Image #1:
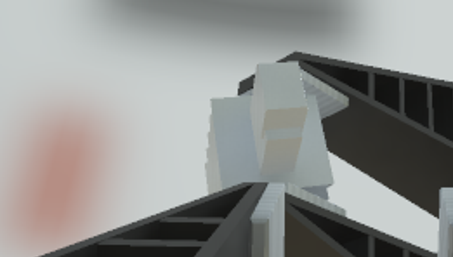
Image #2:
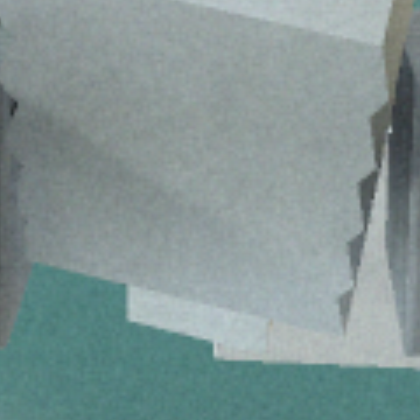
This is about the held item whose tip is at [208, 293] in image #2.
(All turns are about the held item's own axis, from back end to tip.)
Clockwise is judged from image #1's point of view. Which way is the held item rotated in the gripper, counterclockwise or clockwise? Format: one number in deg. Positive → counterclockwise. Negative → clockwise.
12
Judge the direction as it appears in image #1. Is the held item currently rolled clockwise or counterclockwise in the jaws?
counterclockwise
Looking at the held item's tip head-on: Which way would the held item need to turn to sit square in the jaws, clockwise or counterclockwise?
clockwise
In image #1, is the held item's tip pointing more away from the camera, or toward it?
toward
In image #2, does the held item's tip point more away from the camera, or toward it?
away
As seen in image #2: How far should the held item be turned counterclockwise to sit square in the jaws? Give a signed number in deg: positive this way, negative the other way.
12
